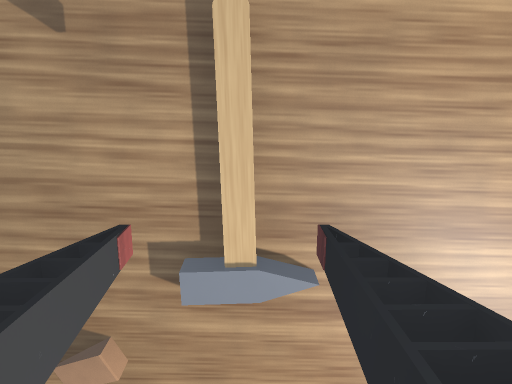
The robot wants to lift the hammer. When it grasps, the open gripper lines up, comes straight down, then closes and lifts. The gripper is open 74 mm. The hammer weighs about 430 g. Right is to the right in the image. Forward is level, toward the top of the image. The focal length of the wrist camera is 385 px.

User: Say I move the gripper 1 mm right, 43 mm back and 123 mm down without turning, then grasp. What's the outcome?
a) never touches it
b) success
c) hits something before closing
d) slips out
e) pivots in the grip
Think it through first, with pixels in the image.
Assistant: Open fingertips: [188, 236] and [288, 236]
Their height above the table: 6 mm
Way in: clear.
The fingers overlap it by 13 mm from their tips.
Width at the pads: 22 mm
Once gripped, the pads press on it head-on.
Weight: about 430 g
Center of mass: [236, 265], 21 mm horizontally from the middle of where it's gripped
The pads can hold that.
Answer: b

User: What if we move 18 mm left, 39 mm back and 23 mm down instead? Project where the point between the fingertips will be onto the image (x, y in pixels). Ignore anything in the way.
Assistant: [191, 299]

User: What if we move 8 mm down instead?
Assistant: [226, 232]

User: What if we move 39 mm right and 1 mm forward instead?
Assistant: [321, 237]

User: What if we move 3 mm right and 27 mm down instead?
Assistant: [235, 219]

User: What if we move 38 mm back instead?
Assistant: [226, 324]

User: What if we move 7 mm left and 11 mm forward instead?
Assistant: [207, 213]

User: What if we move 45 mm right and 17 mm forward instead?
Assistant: [338, 197]

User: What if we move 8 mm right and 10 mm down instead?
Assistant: [246, 231]
